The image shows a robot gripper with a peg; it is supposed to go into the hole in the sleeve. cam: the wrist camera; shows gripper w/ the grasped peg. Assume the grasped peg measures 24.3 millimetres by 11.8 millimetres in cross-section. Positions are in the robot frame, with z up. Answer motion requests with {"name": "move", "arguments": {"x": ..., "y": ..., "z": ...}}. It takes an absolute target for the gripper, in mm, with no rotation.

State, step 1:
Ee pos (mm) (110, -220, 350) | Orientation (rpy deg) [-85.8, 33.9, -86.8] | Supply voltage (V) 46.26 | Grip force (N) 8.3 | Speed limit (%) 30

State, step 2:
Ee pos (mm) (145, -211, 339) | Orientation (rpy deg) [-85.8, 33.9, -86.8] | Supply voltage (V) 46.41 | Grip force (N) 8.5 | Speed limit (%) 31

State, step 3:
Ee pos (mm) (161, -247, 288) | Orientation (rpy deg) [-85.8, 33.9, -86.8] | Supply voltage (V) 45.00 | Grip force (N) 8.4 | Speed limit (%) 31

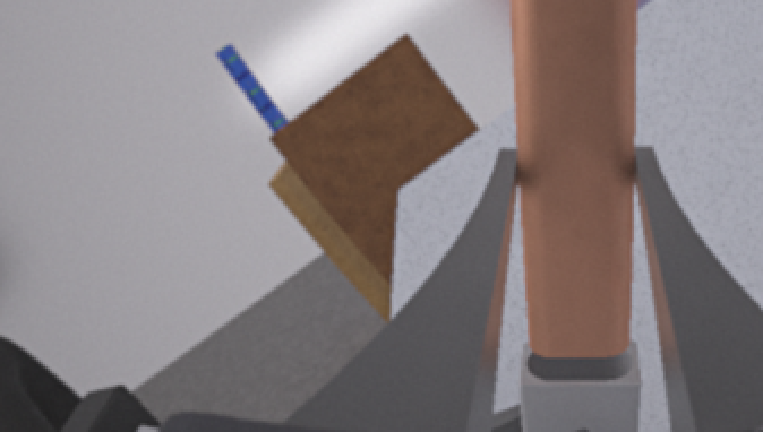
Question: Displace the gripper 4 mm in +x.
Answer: {"name": "move", "arguments": {"x": 165, "y": -247, "z": 288}}
